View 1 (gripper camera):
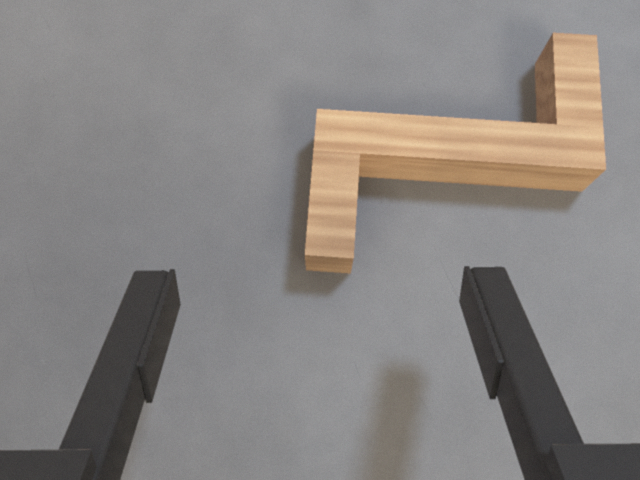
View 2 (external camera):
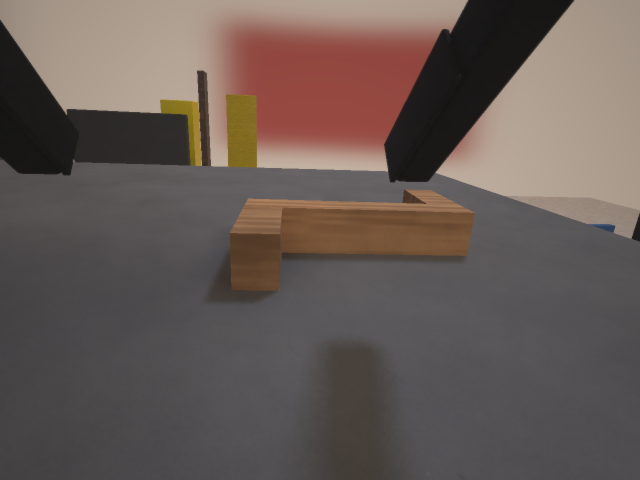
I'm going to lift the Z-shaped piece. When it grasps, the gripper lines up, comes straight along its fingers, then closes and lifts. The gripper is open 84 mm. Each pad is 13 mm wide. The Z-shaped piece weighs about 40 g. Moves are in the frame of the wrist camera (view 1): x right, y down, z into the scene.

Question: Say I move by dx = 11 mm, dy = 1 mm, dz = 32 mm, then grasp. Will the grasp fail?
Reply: Yes.

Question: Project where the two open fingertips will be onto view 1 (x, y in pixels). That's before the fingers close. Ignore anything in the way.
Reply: (232, 282) and (472, 280)
